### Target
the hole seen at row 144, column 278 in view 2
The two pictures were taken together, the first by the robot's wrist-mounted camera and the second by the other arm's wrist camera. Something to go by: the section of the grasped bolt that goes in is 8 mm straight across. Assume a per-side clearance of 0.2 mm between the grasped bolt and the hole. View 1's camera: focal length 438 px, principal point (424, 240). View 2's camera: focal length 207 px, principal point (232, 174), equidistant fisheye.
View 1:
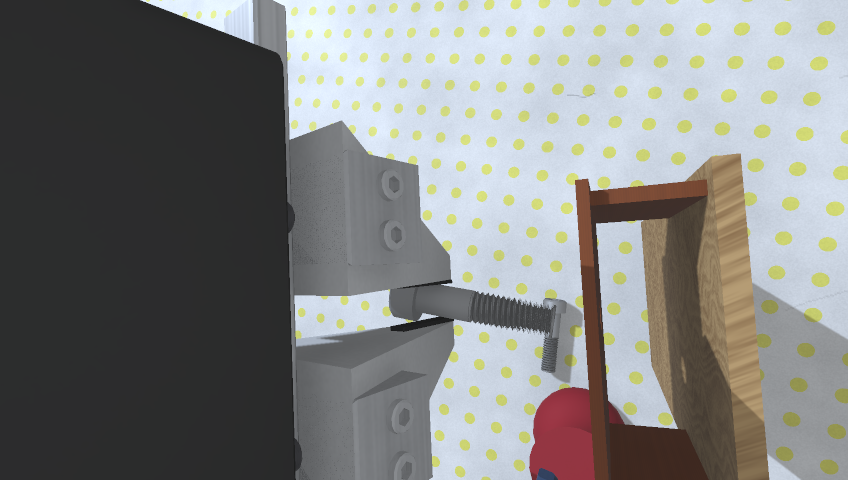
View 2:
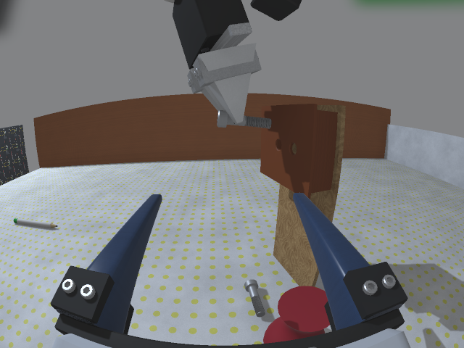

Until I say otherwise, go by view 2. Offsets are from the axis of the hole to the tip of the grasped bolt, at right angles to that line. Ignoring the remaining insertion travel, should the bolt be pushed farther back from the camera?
Yes.
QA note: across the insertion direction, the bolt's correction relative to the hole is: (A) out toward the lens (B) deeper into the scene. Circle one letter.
B
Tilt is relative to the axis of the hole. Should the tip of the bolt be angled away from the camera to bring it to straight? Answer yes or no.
yes
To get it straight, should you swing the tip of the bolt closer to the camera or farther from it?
farther
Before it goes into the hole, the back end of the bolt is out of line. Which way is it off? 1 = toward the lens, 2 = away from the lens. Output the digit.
2
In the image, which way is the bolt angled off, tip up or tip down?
Tip down
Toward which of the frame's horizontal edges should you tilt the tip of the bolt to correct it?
Toward the top edge
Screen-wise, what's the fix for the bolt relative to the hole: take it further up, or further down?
Take it further down on the screen.
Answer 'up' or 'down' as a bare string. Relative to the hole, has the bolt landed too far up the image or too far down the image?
up
